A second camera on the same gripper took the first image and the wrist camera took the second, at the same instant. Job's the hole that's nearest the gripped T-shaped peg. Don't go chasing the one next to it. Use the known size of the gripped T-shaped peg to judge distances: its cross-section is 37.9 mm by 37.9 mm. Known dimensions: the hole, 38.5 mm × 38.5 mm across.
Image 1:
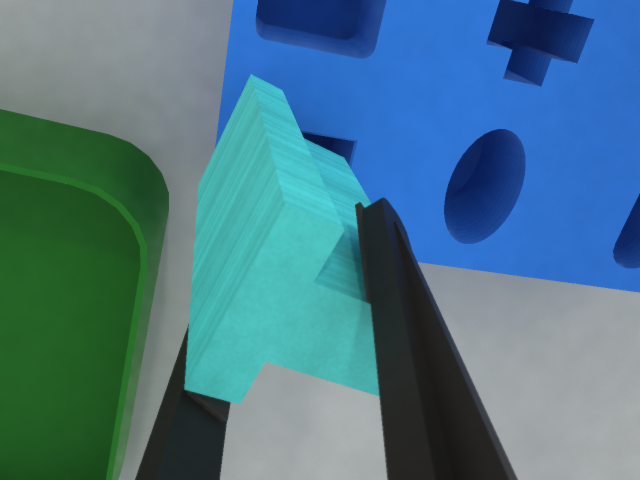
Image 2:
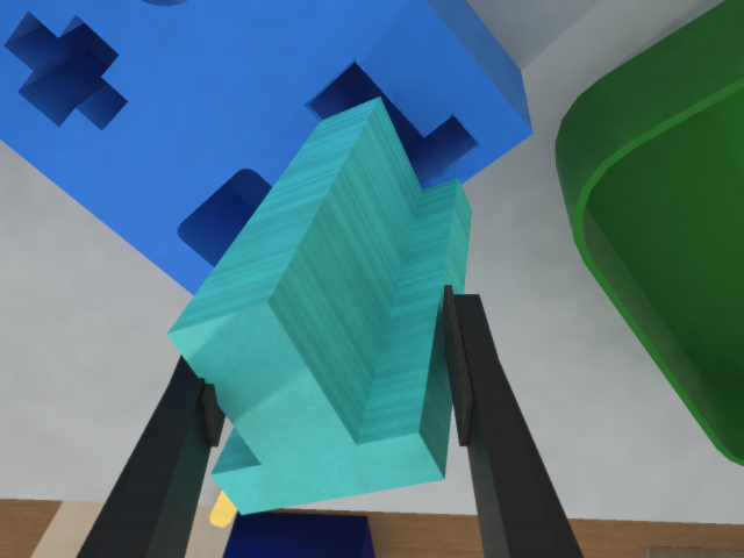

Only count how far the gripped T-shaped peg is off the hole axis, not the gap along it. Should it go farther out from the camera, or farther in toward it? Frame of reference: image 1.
Farther out from the camera, 4.3 mm.
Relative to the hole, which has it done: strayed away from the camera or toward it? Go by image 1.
toward
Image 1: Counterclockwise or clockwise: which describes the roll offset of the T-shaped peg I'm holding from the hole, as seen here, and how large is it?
Clockwise, 17°.
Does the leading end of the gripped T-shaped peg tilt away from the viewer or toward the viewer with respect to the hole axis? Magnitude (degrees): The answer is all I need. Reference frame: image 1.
toward, 1°
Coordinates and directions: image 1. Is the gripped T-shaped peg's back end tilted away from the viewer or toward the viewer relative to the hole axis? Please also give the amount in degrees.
away, 1°
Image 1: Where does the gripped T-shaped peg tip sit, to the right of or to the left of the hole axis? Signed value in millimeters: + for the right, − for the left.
-4.4
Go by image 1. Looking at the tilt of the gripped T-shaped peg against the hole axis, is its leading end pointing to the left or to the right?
left
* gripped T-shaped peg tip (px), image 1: (279, 156)
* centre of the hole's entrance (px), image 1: (293, 157)
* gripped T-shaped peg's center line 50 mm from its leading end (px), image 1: (300, 228)
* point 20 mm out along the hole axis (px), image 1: (296, 179)
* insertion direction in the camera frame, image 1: [-0.09, -0.45, 0.89]
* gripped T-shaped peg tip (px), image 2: (380, 173)
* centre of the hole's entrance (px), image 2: (379, 136)
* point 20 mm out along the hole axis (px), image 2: (370, 169)
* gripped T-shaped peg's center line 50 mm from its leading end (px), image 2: (340, 271)
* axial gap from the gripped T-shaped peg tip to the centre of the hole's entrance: 10.0 mm
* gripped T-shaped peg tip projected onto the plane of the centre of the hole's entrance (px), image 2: (384, 156)
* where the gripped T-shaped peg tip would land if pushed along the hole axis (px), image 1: (278, 146)
